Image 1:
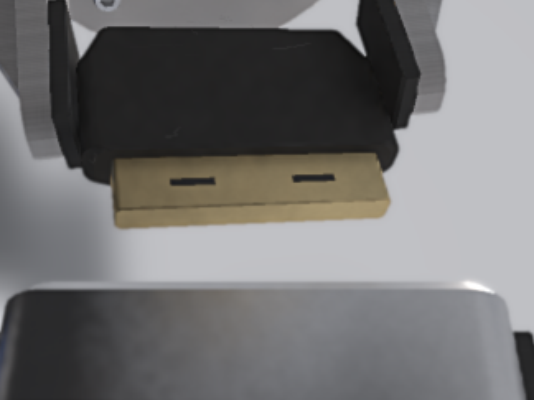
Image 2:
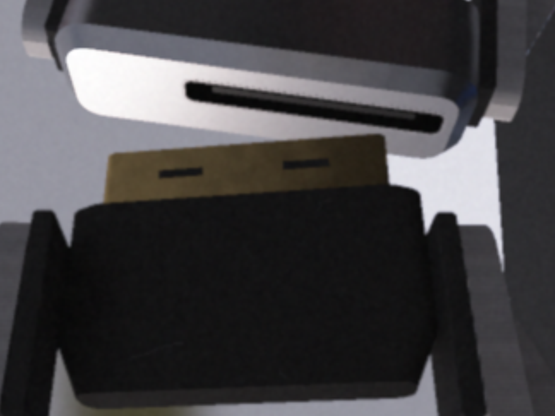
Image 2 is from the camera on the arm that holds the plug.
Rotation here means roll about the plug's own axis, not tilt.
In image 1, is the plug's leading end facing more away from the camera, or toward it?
toward
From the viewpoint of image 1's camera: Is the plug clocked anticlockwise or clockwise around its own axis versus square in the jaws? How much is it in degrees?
8.4 degrees clockwise
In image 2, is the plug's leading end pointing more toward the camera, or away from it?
away
